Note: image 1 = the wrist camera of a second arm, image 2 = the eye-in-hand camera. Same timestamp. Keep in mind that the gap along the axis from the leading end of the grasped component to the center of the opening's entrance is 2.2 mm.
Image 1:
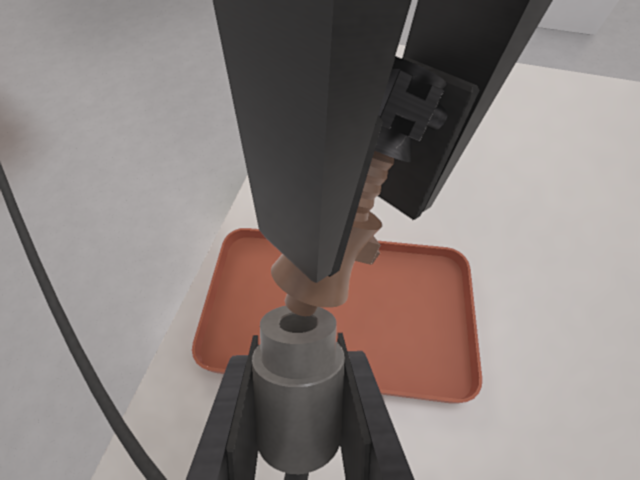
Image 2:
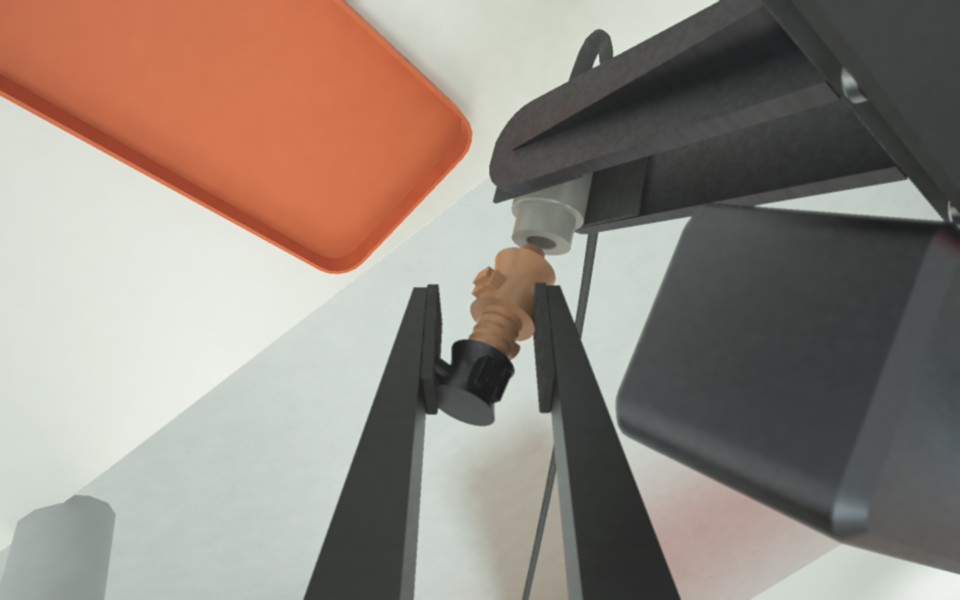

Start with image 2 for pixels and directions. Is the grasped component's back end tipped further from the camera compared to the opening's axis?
no
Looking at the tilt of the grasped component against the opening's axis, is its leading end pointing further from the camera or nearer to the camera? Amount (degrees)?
19 degrees further
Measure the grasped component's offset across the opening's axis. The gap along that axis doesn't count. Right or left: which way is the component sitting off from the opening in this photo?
left
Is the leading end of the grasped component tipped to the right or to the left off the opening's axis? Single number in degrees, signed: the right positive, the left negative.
+10
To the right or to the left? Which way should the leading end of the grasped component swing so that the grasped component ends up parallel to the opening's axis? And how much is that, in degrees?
10 degrees left
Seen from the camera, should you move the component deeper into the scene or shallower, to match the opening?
Shallower
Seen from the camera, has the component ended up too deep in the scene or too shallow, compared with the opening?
Too deep
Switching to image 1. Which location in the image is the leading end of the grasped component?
(300, 305)
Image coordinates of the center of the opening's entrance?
(298, 321)
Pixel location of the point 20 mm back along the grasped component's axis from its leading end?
(344, 200)
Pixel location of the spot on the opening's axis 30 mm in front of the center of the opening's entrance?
(297, 135)
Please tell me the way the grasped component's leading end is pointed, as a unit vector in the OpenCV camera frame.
[-0.35, 0.86, 0.38]
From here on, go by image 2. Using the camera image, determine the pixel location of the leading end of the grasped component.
(532, 253)
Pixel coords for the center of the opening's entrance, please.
(541, 243)
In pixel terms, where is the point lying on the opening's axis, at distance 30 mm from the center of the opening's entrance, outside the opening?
(511, 380)
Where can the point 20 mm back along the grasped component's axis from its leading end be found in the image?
(499, 324)
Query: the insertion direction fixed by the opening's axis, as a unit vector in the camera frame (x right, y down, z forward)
[0.22, -0.93, 0.30]
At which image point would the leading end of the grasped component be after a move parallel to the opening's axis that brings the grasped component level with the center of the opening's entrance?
(534, 243)
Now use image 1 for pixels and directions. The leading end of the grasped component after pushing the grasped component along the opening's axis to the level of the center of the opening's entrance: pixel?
(300, 317)
